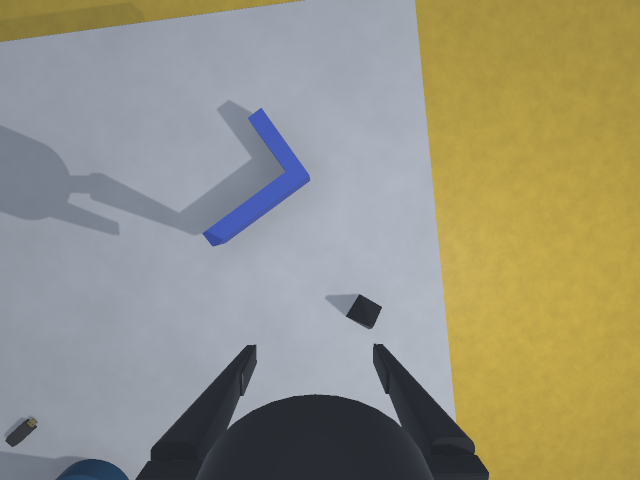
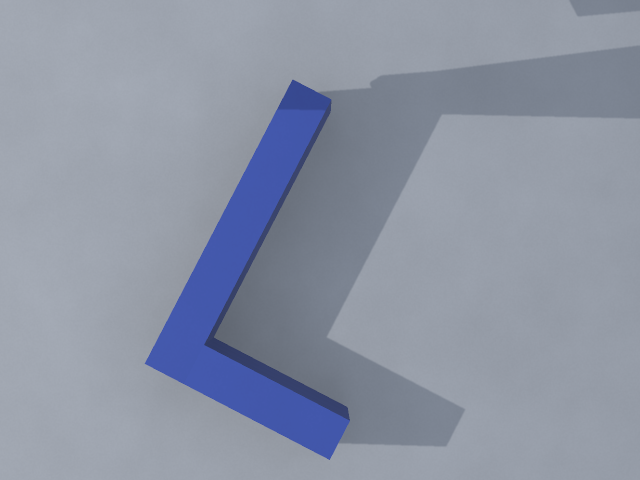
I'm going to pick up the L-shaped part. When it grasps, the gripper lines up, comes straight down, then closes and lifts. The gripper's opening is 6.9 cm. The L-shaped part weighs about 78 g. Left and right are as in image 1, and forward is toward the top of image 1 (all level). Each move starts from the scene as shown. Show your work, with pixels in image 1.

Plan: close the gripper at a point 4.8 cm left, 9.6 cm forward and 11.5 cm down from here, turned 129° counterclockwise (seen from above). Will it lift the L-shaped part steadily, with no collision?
Open fingertips: (247, 177) and (290, 228)
Their height above the table: 0.9 cm
Way in: clear.
The fingers overlap it by 2.2 cm from their tips.
Width at the pads: 1.5 cm
Once gripped, the pads press on it head-on.
Weight: about 78 g
Center of mass: (265, 185), 1.5 cm horizontally from the middle of where it's gripped
The pads can hold that.
Answer: Yes

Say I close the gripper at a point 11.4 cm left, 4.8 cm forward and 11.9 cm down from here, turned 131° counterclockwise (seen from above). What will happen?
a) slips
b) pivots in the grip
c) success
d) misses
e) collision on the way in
Open fingertips: (187, 224) and (231, 272)
Their height above the table: 0.5 cm
Way in: clear.
Between the pads: nothing. They close 0.9 cm to the side of it.
Answer: d

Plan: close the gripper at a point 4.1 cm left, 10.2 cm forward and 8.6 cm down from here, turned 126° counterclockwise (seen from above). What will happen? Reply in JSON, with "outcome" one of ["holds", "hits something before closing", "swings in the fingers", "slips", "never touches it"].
Open fingertips: (247, 163) and (293, 224)
Their height above the table: 3.8 cm
Way in: clear.
Between the pads: nothing. They close 0.7 cm short of it.
Answer: {"outcome": "never touches it"}

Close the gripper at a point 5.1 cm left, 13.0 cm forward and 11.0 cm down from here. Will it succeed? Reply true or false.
Open fingertips: (230, 169) and (299, 169)
Their height above the table: 1.4 cm
Way in: a finger hits the L-shaped part at (298, 159).
Answer: false

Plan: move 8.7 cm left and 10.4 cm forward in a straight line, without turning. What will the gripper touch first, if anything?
Path of the gripper's tip: (315, 353) to (155, 174)
Height above the table: 12.4 cm to 12.4 cm
Nothing is in the way.
Answer: Nothing
